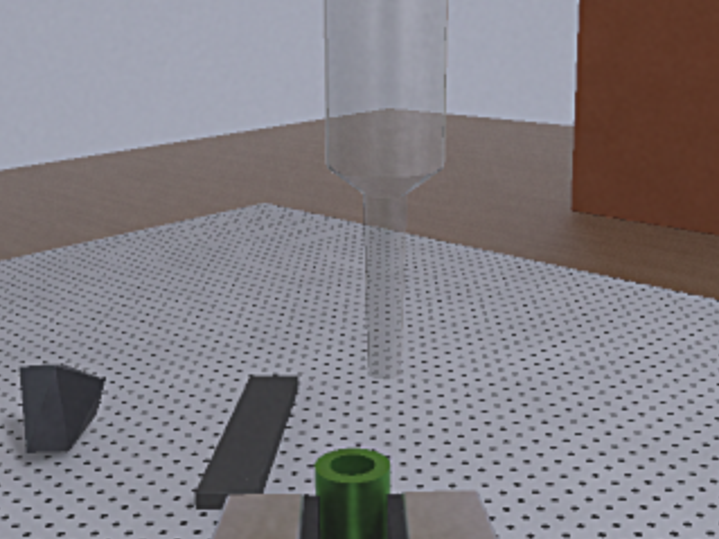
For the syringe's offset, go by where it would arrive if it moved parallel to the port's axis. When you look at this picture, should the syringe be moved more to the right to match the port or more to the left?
left

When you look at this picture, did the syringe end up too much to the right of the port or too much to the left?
right
